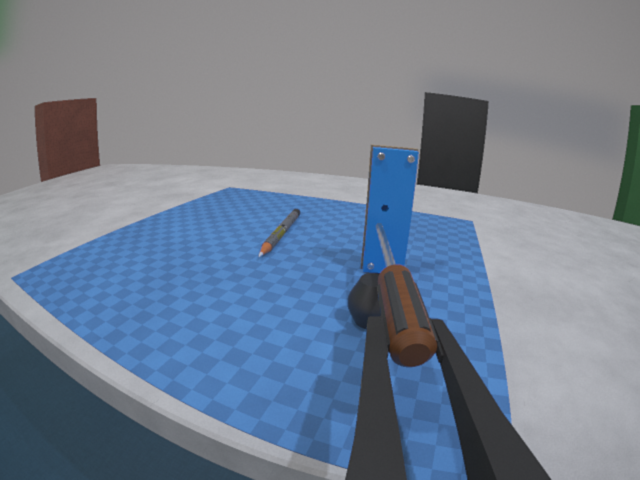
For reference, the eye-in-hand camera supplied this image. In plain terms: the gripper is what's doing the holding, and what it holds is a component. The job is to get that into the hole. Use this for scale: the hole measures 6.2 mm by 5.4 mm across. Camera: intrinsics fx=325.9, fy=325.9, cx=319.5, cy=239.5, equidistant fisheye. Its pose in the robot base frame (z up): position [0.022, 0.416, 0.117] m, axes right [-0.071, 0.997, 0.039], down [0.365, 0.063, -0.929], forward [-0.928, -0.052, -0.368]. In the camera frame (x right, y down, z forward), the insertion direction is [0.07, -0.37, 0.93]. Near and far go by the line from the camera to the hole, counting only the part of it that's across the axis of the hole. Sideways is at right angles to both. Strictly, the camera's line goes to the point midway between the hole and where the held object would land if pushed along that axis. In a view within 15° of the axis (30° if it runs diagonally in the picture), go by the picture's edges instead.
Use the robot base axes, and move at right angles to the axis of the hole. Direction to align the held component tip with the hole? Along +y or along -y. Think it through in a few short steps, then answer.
Move right ≈ 8.3 mm, along [0.00, 0.91, 0.42]
Move to the far side ≈ -8.8 mm, along [0.00, 0.42, -0.91]
y: 8.3 × 0.91 + -8.8 × 0.42 = 3.9 mm
Answer: +y
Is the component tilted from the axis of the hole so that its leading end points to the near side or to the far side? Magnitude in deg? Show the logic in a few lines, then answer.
Leading end at (379, 225)
50 mm back along its center line: (387, 254)
If it were straight, that would be at (387, 254)
The difference has a component of 0.0 px to the far side
At about 1.57 px/mm, that's 0.0 / 1.57 = 0.0 mm
Its back end leans asin(0.0 / 50) = 0° that way
Answer: 0°
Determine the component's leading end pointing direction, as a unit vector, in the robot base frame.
[-1.00, 0.00, 0.00]
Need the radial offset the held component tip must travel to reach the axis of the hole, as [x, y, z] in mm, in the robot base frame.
[0.0, 3.8, 11.5]
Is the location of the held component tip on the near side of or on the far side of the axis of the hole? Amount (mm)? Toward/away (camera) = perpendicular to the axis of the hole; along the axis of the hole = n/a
Far side, 8.8 mm
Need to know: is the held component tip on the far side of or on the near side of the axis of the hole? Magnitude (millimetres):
Far side, 8.8 mm
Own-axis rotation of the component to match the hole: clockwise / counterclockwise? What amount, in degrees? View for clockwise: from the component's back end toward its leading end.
Can't tell exactly from this view: somewhere between 12° clockwise and 22° counterclockwise. A closer look or another angle would help.
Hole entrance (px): (384, 208)
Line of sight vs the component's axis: 20°
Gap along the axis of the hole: 6.9 mm
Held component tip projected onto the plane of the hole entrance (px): (378, 222)
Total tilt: 0°
